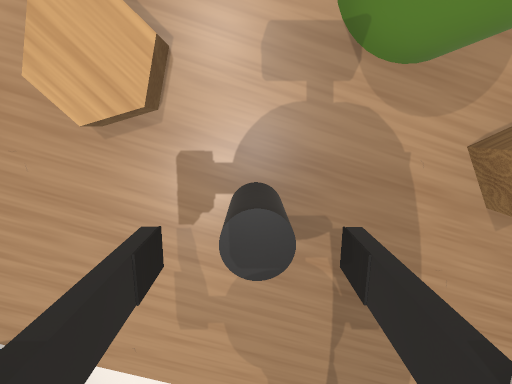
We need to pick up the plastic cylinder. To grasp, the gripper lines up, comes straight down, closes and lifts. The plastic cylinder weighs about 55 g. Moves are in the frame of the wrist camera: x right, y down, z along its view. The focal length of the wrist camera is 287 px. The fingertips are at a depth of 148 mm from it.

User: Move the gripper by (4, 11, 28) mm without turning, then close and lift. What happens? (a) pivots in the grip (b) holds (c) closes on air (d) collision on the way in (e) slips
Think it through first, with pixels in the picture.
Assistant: Open fingertips: (183, 256) and (333, 256)
Their height above the table: 22 mm
Way in: clear.
The fingers overlap it by 42 mm from their tips.
They meet a corner or a slope.
That's too steep for friction to hold.
Answer: e

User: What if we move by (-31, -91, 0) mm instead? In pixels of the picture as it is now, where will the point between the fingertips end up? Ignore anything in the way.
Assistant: (192, 69)

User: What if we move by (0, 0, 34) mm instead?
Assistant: (252, 236)

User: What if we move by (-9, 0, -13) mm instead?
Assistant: (231, 251)
